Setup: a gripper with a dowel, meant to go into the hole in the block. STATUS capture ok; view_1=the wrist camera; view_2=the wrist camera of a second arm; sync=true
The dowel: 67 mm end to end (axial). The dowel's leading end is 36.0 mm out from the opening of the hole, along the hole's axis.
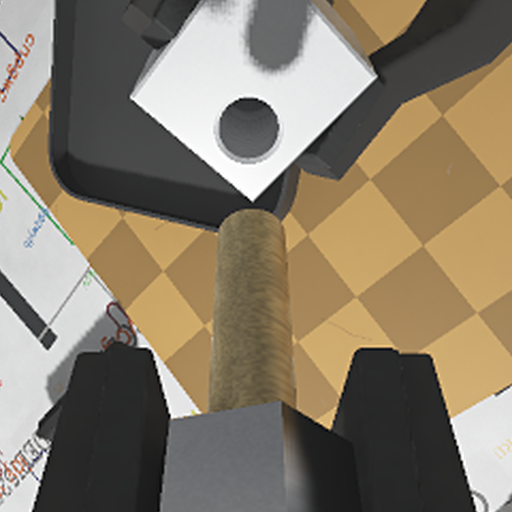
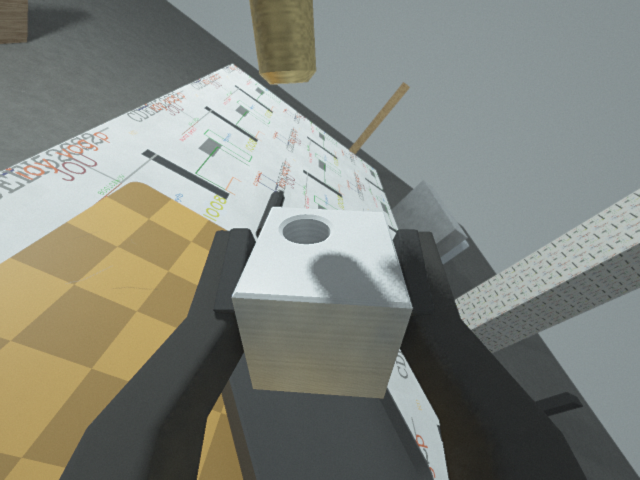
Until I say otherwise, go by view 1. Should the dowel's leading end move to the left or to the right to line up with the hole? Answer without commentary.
Left
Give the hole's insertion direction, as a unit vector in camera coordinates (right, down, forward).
[0.02, -0.67, 0.74]
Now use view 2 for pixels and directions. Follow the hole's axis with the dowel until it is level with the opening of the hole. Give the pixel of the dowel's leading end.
x=294, y=221
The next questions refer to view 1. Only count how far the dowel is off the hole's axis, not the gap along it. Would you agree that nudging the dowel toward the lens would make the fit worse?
No
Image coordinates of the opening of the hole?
x=248, y=130
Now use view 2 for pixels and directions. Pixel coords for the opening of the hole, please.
x=306, y=227
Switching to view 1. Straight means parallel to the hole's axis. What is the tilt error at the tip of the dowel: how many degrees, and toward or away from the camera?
7° toward the camera
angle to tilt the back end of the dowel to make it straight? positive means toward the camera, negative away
+7°
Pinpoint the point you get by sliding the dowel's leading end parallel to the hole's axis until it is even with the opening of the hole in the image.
x=251, y=152
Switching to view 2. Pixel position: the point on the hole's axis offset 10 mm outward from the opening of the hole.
x=306, y=196
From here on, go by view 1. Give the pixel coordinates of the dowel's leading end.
x=251, y=230
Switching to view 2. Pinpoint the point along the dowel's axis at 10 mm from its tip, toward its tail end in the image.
x=283, y=27
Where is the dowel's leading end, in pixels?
x=289, y=83
